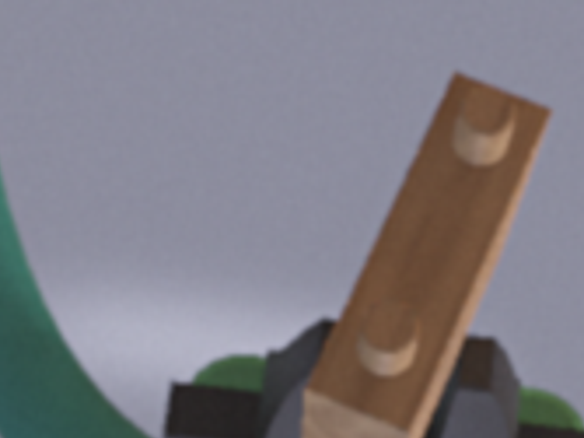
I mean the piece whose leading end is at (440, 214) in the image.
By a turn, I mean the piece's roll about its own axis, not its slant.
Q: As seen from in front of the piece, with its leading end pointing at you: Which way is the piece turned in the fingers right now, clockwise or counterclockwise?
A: Clockwise
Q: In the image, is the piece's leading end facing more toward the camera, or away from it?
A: Toward
